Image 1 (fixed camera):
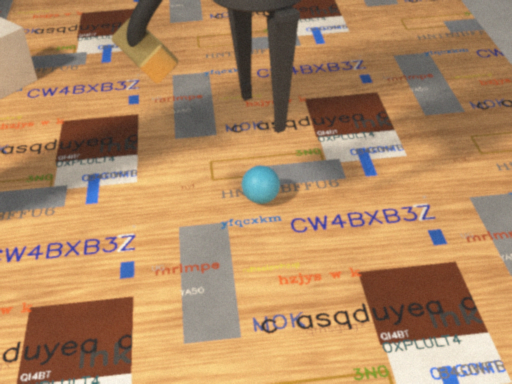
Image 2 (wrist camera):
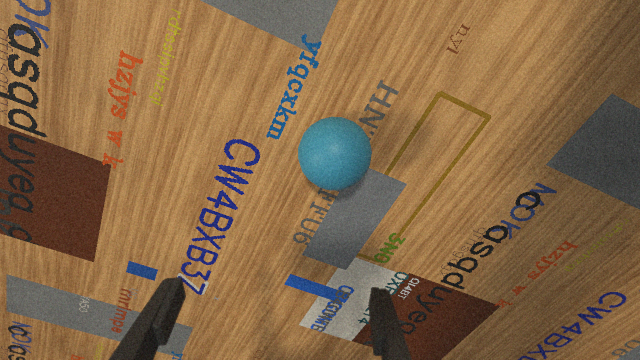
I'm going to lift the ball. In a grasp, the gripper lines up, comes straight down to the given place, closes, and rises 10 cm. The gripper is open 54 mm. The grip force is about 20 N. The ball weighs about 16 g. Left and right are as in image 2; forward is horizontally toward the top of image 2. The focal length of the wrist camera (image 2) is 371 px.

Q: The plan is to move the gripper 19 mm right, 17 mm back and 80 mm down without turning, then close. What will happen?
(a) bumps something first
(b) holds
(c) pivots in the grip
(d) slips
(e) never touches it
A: d
